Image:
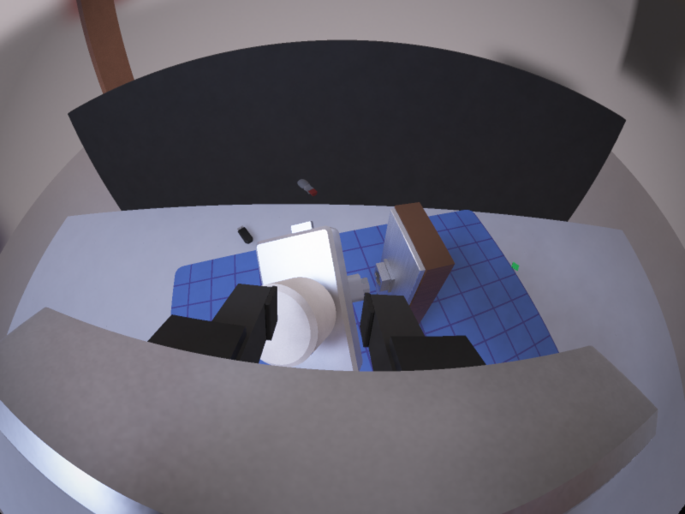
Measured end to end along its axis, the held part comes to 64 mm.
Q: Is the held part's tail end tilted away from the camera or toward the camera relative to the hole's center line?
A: away
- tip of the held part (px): (368, 284)
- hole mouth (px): (377, 277)
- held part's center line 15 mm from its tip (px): (353, 287)
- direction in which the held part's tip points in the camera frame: [0.98, -0.20, 0.00]
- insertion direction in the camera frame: [0.98, -0.18, 0.13]
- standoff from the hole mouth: 11.0 mm
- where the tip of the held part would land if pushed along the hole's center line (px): (379, 282)
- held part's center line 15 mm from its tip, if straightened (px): (353, 287)
